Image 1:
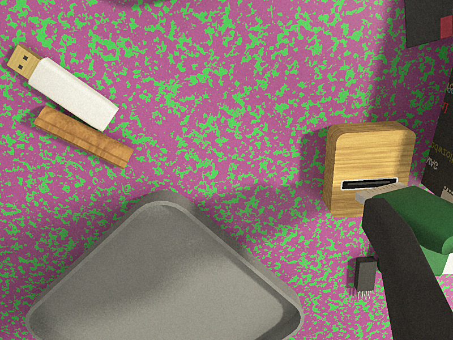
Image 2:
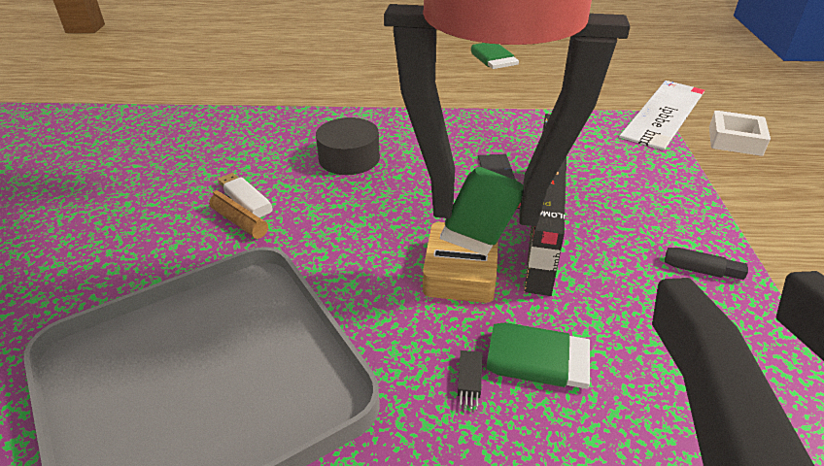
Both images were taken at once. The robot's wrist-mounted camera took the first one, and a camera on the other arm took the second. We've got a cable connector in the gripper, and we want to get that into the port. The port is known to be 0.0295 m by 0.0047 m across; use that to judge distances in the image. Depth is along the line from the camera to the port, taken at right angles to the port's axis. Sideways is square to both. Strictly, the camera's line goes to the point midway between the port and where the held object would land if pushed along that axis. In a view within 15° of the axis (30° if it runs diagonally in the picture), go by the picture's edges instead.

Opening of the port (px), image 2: (460, 255)
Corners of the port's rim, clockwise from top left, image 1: (342, 181), (396, 178), (395, 186), (341, 189)
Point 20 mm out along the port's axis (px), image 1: (385, 201)
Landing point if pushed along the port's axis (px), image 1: (371, 183)
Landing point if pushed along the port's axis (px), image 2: (462, 255)
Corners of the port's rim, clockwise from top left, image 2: (435, 250), (486, 255), (485, 260), (434, 255)
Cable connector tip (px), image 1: (377, 190)
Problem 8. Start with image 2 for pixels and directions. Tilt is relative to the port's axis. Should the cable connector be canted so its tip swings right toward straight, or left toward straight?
Right
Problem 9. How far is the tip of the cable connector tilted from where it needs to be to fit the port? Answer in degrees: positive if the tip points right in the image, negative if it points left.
-19°
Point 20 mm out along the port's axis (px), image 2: (462, 228)
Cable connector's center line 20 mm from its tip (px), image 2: (477, 220)
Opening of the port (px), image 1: (369, 183)
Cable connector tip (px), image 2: (463, 245)
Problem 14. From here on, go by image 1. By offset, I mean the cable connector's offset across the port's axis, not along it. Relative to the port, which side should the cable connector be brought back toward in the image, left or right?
Left
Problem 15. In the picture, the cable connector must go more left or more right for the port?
More left
